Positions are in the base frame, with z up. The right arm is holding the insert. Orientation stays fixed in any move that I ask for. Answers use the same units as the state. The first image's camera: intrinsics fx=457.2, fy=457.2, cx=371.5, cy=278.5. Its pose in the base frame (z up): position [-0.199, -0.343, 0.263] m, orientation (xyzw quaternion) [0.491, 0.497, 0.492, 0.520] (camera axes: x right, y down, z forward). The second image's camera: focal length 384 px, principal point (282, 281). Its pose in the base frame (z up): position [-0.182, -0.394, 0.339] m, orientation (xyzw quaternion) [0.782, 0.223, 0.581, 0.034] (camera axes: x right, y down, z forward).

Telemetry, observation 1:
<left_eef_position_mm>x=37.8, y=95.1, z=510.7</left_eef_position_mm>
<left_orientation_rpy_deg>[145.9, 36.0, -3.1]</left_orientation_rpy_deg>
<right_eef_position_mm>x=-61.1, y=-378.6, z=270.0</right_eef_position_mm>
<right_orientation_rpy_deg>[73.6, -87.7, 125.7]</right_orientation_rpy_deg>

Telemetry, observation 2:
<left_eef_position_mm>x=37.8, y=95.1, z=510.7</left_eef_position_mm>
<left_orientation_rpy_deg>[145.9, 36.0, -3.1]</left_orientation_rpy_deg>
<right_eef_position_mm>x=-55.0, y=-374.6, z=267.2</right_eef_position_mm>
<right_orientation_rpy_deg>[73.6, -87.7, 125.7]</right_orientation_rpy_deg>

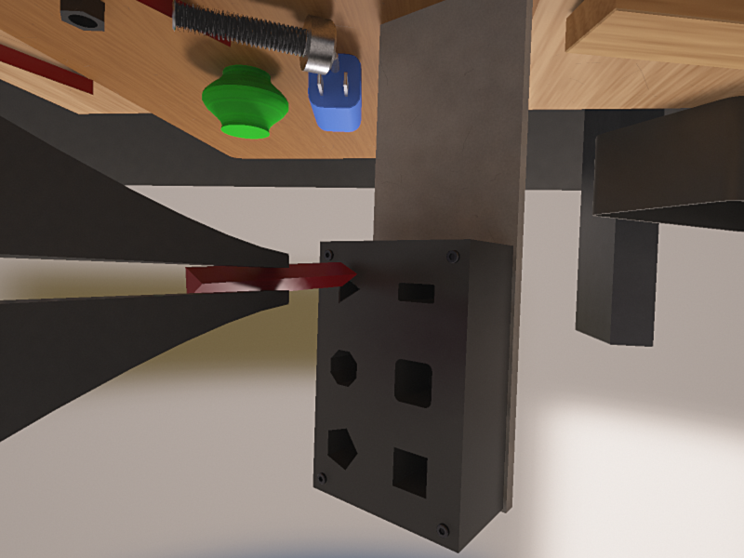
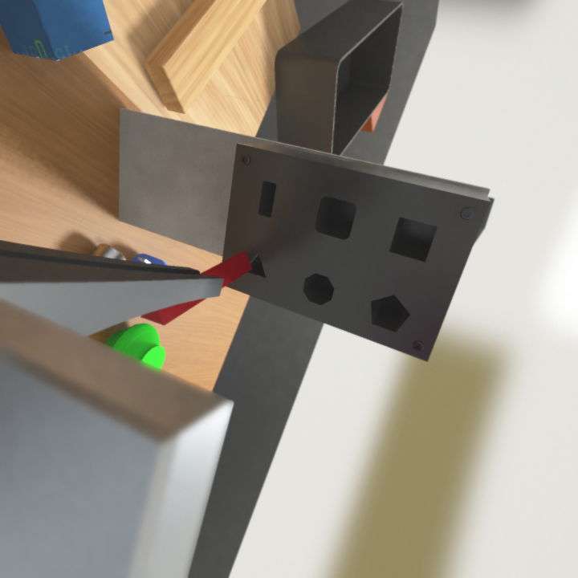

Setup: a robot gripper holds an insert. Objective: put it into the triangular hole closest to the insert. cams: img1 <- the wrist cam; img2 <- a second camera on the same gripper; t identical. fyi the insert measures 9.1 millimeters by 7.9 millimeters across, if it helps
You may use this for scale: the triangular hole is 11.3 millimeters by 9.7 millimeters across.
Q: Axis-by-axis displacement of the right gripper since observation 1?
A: x=6.1, y=4.0, z=-2.8
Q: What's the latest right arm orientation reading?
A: [73.6, -87.7, 125.7]
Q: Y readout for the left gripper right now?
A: 95.1 mm
